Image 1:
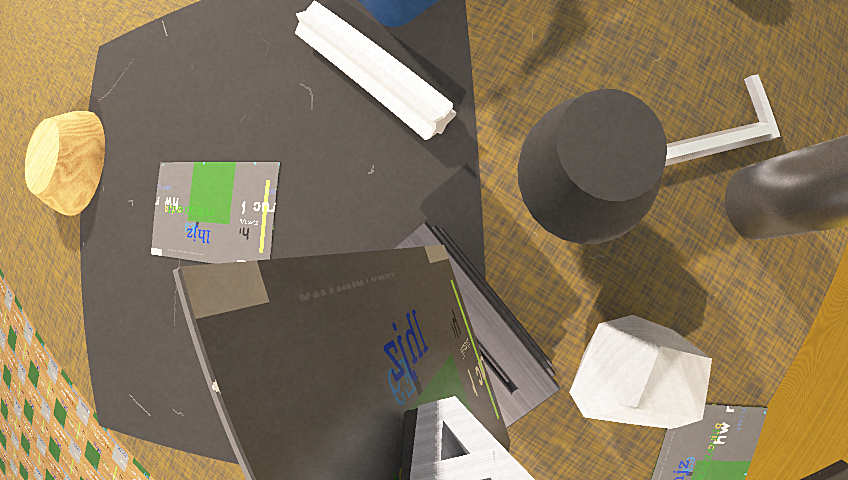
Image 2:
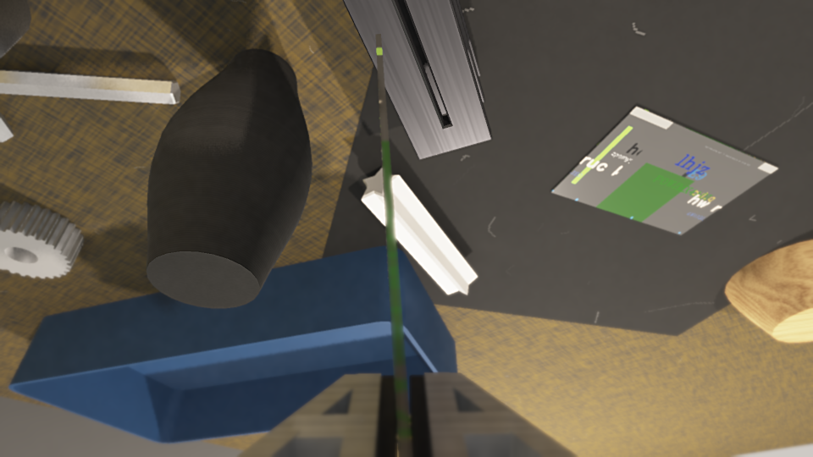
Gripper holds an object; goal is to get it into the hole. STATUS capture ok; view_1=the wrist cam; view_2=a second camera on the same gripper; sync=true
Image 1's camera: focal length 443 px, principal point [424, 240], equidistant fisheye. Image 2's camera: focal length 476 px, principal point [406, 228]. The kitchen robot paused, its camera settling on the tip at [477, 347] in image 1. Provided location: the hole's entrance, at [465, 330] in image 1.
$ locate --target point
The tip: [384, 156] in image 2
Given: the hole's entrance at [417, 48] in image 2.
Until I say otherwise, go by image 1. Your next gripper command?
Tilt the object's rear end 2.5° right and 2.1° toward the top of the picture, pivoting on its tip. Twist it 20.4° counterclockwise, as seen from its rear end. Move the object 7.7 mm left and 2.9 mm toward the bottom of the picture. Then guide it straight in.
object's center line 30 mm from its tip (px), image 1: [456, 386]
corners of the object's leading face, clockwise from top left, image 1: [442, 251], [446, 249], [509, 436], [505, 437]
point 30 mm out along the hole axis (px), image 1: [453, 349]
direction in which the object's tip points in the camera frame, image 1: [0.25, -0.01, 0.97]
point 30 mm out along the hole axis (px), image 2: [421, 122]
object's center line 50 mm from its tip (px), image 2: [398, 394]
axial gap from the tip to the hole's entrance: 40.7 mm
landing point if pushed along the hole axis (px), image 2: [385, 49]
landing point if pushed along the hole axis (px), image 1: [487, 322]
